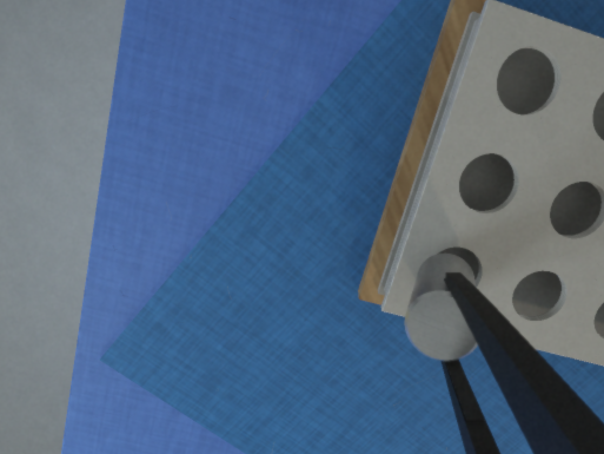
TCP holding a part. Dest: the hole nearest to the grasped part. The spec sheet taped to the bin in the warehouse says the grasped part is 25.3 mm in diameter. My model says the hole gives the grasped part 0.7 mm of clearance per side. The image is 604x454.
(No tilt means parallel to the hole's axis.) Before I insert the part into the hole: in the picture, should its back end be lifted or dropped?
Dropped

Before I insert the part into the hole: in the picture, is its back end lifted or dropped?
Lifted

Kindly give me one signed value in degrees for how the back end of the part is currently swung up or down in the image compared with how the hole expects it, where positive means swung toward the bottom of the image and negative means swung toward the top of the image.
-4.3°

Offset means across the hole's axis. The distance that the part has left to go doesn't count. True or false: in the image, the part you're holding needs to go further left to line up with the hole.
False

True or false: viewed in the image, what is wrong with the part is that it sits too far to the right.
False

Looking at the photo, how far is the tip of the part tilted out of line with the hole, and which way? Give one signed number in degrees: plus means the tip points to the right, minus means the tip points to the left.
16.9°

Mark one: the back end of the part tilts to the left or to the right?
left

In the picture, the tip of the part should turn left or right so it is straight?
left
